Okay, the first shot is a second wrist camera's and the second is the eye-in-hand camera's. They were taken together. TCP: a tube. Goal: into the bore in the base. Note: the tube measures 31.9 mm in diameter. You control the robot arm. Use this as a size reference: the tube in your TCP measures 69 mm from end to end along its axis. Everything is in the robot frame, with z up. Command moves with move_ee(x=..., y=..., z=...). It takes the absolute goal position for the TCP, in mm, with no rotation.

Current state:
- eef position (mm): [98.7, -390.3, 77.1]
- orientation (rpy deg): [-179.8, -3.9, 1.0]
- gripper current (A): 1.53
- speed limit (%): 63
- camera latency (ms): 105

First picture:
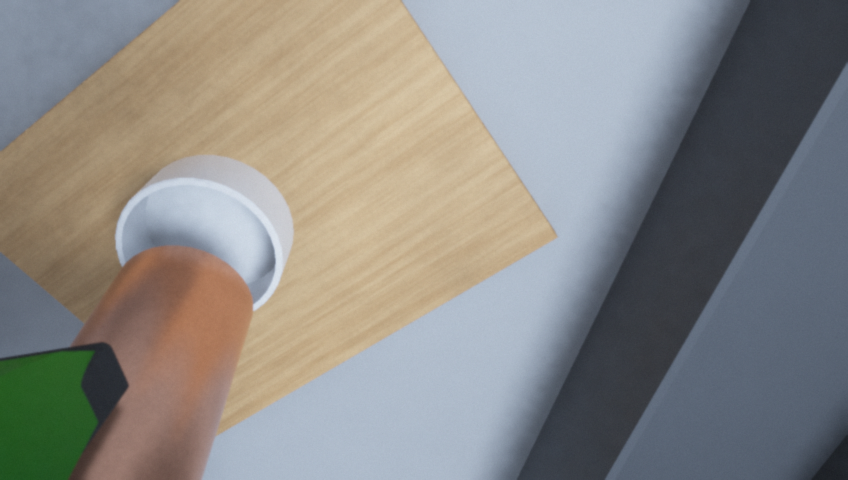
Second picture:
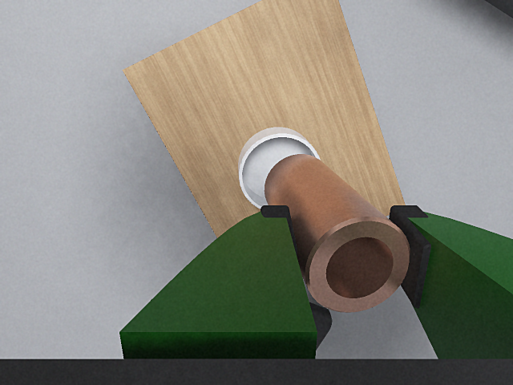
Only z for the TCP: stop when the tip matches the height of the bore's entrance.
move_ee(x=98.7, y=-390.3, z=67.4)
